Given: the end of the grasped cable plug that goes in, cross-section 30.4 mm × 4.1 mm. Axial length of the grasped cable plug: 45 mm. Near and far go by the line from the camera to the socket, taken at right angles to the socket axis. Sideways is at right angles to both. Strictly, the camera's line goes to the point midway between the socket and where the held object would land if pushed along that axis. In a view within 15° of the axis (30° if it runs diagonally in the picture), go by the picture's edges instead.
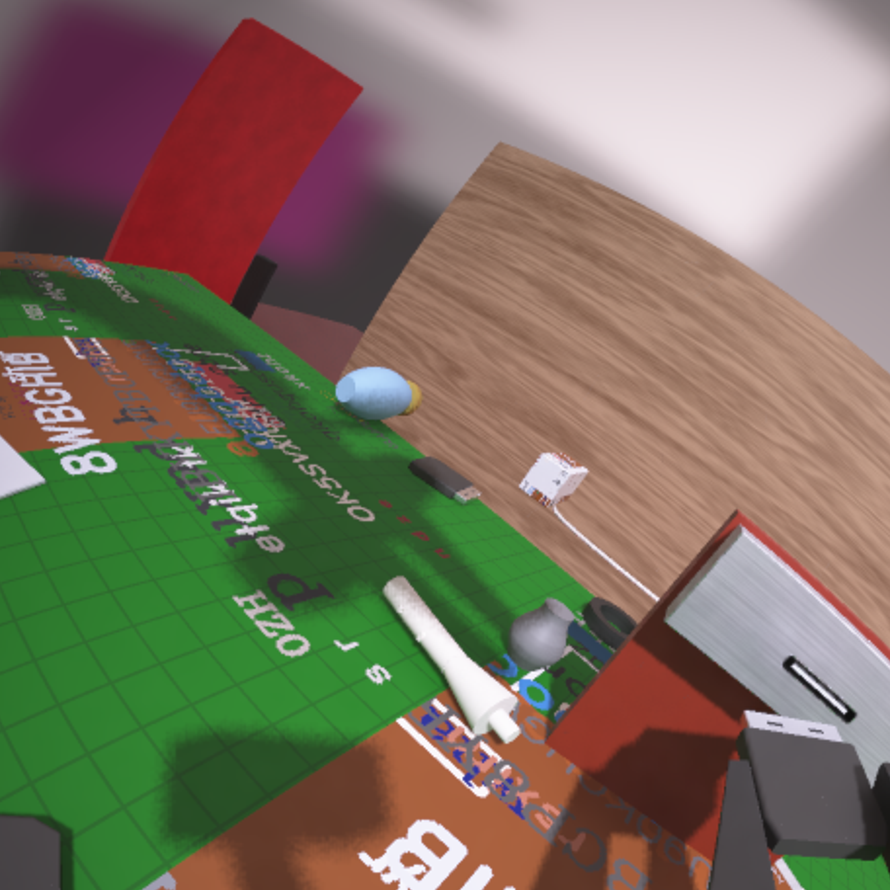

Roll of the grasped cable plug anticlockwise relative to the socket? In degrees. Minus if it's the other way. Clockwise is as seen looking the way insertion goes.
23

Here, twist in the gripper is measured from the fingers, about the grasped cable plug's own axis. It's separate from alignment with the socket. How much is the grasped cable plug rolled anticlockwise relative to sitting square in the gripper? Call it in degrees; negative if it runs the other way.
-13

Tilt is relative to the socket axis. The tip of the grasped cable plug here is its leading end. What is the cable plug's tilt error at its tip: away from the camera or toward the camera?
The tip is off by 17° toward the camera.

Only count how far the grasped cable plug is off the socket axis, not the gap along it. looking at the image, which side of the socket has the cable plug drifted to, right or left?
left

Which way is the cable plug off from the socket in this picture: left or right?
left

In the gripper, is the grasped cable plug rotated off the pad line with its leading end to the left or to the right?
Left

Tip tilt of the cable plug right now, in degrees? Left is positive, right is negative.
+3°

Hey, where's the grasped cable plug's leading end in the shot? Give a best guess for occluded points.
(789, 723)

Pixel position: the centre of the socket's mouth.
(820, 690)

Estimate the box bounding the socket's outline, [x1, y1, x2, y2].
[780, 654, 857, 724]

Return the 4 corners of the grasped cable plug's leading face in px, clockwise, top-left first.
(744, 709), (836, 725), (830, 735), (739, 720)

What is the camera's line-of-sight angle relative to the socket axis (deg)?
27 deg

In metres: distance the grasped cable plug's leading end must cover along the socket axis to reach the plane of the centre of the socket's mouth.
0.0172 m

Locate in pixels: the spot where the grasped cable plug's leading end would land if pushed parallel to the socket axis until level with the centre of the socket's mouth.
(783, 697)

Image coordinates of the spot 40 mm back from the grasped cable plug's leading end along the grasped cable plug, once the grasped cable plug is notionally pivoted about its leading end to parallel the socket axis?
(808, 805)
